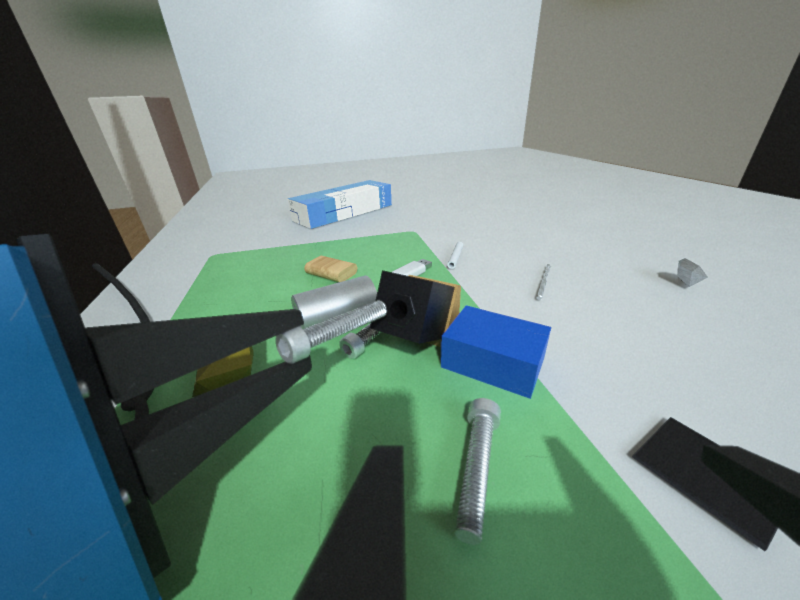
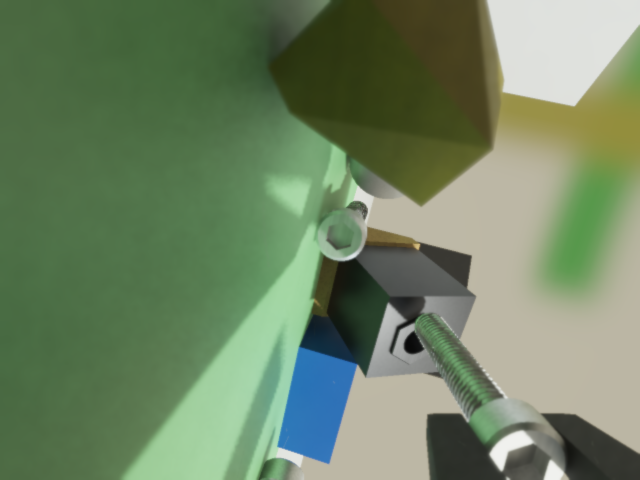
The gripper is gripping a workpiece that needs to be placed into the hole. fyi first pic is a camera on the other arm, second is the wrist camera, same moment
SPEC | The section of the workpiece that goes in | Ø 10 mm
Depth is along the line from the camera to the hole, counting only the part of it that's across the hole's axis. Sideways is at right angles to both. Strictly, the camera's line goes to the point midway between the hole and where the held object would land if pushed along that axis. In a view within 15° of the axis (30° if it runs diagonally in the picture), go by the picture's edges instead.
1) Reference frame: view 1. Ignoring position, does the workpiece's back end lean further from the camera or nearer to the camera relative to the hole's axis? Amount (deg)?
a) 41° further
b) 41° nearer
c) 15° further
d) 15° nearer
c
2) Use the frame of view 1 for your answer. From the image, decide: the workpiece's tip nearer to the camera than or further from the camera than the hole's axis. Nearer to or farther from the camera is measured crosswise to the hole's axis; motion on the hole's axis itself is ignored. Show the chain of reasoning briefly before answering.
View 1: tip at (380, 308), hole at (398, 309)
View 2: tip at (429, 325), hole at (417, 341)
Let g be the gap along the axis, d the offset away from view 1's camera, and s the offset downward in view 1
s ≈ -0.4 mm
In view 1 it looks 10.4 mm out along the axis: 0.44 g + 0.9 d = 10.4
In view 2 it looks -1.3 mm out along the axis: 0.77 g - 0.51 d - 0.39 s = -1.3
Solving: g = 4.4 mm, d = 9.4 mm
Answer: Further
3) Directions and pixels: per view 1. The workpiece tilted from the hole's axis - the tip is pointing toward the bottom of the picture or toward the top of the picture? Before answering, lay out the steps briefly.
Tip at (380, 308)
50 mm back along its center line: (306, 338)
If it were straight, that would be at (324, 305)
The difference has a component of 34.7 px toward the bottom of the picture
At about 2.24 px/mm, that's 34.7 / 2.24 = 15.5 mm
Its back end leans asin(15.5 / 50) = 18° that way, so its tip points toward the top of the picture
Answer: Up
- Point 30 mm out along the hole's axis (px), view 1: (371, 308)
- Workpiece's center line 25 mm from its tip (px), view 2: (454, 363)
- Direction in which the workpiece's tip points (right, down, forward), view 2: [0.00, -0.19, 0.98]
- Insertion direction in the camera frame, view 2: [-0.32, -0.41, 0.86]
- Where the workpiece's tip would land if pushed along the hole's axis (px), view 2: (421, 318)
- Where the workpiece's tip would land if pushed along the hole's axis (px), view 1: (383, 308)
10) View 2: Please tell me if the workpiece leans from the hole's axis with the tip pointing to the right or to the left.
Right
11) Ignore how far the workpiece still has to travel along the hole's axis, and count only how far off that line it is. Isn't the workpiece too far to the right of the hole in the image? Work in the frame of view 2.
Yes
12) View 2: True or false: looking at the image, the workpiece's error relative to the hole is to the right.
True
